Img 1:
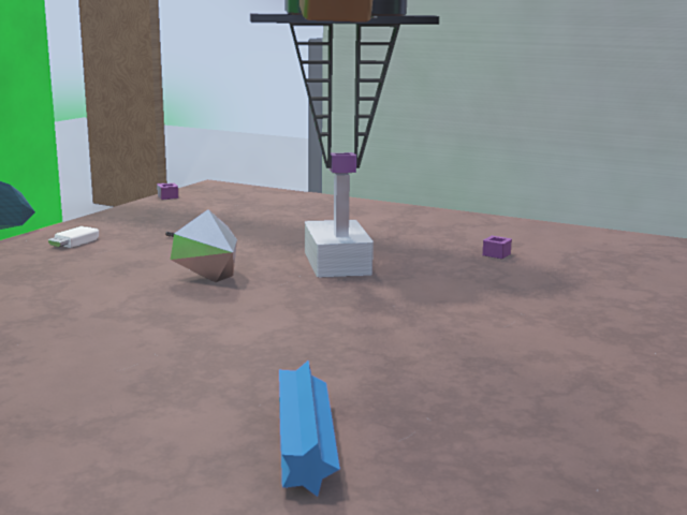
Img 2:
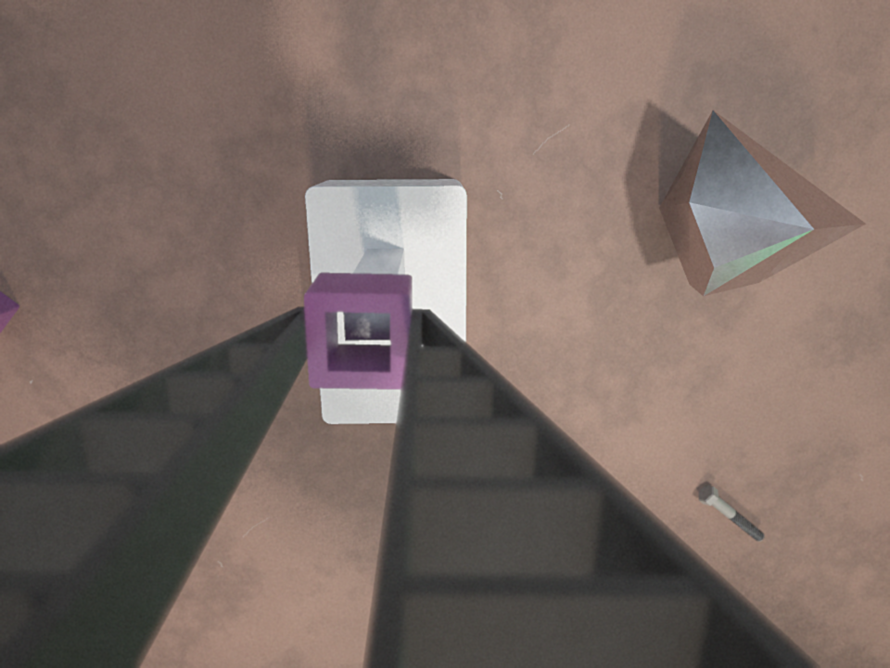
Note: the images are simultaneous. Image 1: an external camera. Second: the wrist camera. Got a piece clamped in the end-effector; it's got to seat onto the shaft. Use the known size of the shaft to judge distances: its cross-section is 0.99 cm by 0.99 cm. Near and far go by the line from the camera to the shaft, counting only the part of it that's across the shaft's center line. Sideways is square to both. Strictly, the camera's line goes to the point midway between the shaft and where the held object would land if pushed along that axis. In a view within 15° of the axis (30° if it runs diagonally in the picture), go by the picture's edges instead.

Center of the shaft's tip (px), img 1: [341, 173]
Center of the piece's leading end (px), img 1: [342, 171]
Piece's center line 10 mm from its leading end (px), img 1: [342, 157]
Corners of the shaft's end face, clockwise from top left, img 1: [334, 172], [347, 172], [349, 175], [336, 175]
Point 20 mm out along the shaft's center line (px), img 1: [342, 146]
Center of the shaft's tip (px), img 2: [369, 316]
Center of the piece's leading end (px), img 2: [366, 317]
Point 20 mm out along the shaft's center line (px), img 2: [356, 351]
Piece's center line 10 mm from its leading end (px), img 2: [360, 337]
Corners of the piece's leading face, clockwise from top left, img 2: [317, 271], [412, 273], [412, 360], [322, 359]
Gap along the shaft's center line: 2 mm
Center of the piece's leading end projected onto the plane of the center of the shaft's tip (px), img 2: [367, 314]
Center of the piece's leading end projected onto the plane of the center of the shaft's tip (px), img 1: [342, 173]

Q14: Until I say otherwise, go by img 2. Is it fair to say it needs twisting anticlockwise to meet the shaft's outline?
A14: Yes

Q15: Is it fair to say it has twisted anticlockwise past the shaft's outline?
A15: No

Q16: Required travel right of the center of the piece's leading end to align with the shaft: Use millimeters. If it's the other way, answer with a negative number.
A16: 0

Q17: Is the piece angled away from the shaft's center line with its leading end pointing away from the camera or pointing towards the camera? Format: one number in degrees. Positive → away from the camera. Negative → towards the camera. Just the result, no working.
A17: -3
